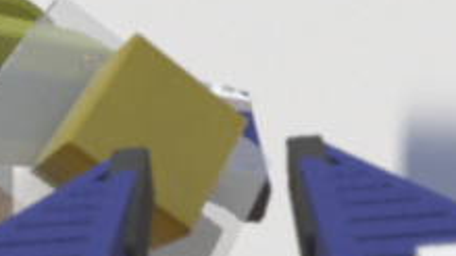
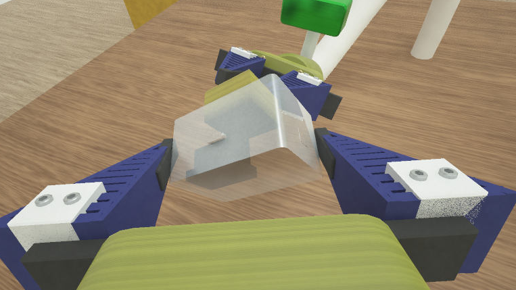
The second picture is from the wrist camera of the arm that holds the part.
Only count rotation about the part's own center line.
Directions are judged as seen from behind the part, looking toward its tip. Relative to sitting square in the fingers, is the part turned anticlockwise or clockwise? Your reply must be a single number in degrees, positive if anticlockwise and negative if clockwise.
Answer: 31
